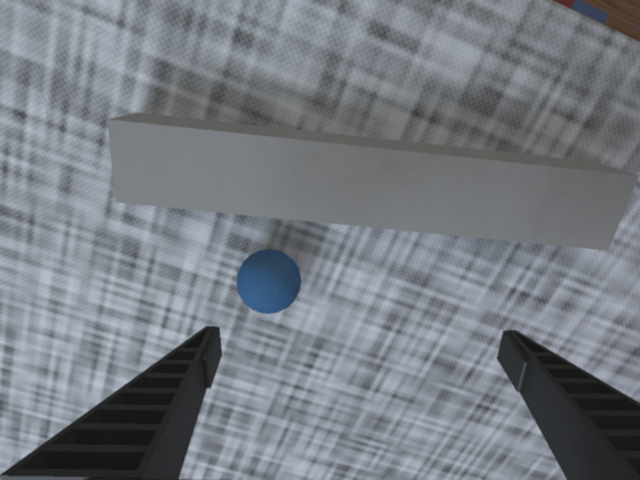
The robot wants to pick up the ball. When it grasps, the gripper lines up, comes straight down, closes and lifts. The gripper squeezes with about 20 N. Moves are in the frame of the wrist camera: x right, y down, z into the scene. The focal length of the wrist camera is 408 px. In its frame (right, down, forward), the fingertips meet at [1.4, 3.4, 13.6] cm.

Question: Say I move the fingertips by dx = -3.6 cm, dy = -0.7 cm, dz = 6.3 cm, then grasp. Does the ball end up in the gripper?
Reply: Yes
